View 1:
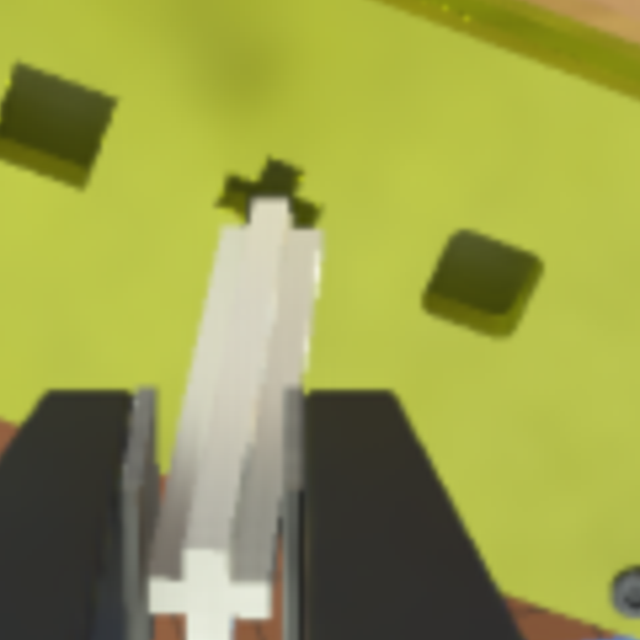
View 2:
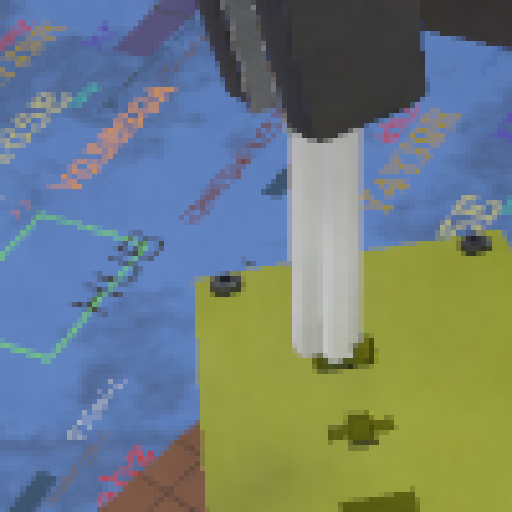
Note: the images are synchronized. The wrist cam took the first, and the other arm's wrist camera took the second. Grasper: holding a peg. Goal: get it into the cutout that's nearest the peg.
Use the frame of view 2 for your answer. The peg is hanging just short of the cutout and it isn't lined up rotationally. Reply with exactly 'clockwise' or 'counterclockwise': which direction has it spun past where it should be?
counterclockwise

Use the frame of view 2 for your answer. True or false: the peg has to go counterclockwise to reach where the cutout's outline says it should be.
False.

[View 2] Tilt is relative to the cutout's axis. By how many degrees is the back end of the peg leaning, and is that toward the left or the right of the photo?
6°, toward the right.

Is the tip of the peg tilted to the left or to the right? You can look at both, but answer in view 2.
The tip is tilted to the left.

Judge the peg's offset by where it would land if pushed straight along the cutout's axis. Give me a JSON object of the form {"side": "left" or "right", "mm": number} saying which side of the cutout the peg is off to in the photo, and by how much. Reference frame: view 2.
{"side": "left", "mm": 3}

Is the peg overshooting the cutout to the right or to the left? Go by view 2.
left

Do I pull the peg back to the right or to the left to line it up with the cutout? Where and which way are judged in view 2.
right
